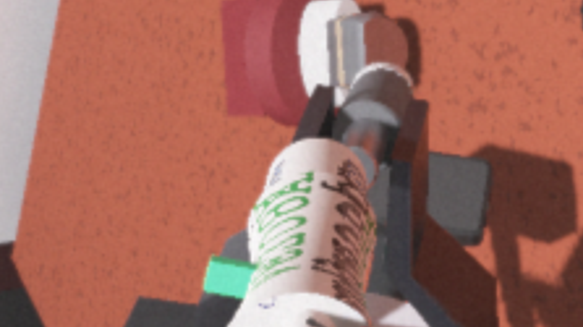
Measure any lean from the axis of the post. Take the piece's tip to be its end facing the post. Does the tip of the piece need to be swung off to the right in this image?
Yes.
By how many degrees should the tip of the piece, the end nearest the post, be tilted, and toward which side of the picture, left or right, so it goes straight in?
5° to the right
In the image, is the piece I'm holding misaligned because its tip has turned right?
No
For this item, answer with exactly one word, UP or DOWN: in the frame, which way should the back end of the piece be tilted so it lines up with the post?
UP
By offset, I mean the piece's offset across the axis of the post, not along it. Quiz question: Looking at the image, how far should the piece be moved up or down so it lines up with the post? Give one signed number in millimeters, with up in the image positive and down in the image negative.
-5.0 mm
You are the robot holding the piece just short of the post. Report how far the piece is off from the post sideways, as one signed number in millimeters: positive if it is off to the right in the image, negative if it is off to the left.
-2.6 mm
